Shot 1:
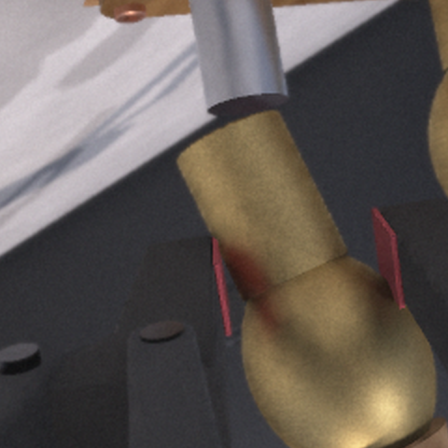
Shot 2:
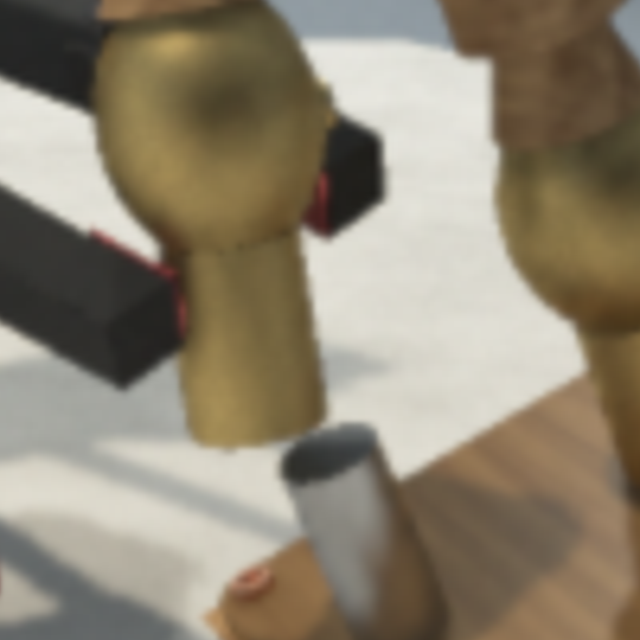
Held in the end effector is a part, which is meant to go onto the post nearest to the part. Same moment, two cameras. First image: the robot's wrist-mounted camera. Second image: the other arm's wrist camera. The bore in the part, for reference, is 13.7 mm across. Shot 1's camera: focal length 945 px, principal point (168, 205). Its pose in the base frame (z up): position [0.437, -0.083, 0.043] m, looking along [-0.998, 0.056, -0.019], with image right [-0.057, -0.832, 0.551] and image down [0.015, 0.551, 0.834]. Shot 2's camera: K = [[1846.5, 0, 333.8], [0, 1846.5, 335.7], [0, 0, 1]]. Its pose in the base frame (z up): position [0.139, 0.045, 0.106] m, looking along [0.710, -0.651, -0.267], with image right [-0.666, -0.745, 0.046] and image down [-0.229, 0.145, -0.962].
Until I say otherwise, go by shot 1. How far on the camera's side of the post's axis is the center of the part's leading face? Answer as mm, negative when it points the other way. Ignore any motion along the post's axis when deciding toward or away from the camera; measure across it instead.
+5.6
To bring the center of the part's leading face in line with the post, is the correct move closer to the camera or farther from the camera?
Farther
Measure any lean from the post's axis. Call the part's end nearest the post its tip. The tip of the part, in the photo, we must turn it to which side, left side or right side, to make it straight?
right
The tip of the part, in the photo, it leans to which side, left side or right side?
left
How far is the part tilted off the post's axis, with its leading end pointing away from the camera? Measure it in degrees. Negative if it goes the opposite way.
0
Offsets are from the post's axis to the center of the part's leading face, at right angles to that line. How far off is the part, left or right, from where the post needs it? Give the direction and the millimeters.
3.8 mm left
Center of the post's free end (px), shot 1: (247, 105)
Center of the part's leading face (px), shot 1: (227, 136)
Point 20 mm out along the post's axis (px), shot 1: (268, 232)
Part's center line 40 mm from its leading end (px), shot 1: (348, 385)
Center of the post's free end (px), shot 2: (327, 452)
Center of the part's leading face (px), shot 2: (259, 426)
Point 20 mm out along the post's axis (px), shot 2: (265, 308)
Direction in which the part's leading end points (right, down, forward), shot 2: [0.14, 0.96, 0.25]
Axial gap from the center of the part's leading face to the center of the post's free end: 5.4 mm
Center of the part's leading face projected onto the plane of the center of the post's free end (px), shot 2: (276, 463)
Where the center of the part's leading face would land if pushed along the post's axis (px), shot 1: (221, 101)
